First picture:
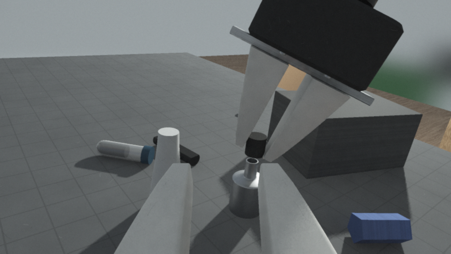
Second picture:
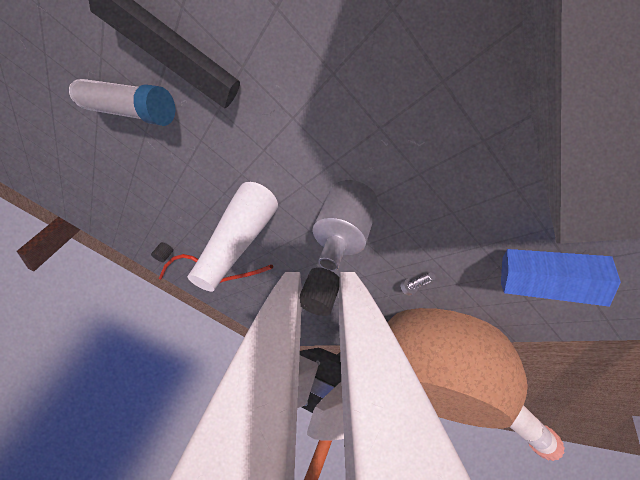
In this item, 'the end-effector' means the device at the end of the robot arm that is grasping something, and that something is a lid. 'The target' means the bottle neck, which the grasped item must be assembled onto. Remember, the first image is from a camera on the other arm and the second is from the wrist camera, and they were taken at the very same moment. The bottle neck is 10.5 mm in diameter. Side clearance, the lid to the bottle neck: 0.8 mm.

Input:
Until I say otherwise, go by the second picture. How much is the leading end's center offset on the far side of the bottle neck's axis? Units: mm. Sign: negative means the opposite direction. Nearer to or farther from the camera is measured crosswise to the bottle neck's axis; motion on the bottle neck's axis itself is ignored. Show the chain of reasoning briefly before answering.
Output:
The second picture: leading end at (325, 277), bottle neck at (328, 264)
The first picture: leading end at (254, 153), bottle neck at (252, 160)
Let g be the gap along the axis, d the offset away from the second picture's camera, and s the offset to the right in the second picture
s ≈ 1.0 mm
In the second picture it looks 6.1 mm out along the axis: 0.86 g + 0.51 d = 6.1
In the first picture it looks 5.7 mm out along the axis: 0.88 g - 0.46 d - 0.1 s = 5.7
Solving: g = 6.8 mm, d = 0.5 mm
Answer: 0.5

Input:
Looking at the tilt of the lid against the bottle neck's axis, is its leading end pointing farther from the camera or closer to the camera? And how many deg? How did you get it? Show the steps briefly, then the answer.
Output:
If it were straight, the lid would be seen about 62° from end-on
It's seen about 61° from end-on
Its rear end leans 62 - 61 = 1° closer to the camera, so its leading end points farther from the camera
Answer: Farther, 1°

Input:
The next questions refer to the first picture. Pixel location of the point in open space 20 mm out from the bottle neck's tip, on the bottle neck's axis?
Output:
(255, 138)

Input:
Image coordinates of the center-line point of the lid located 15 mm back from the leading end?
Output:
(257, 137)

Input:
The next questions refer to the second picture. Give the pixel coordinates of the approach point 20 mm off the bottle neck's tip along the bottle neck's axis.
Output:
(314, 300)

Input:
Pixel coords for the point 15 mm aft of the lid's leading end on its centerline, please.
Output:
(314, 304)

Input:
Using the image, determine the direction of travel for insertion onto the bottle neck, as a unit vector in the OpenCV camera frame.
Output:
[0.33, -0.75, 0.57]

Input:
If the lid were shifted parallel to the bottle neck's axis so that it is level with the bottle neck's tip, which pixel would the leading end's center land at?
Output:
(329, 265)

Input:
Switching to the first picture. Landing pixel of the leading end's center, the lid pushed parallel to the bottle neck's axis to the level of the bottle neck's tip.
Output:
(253, 161)
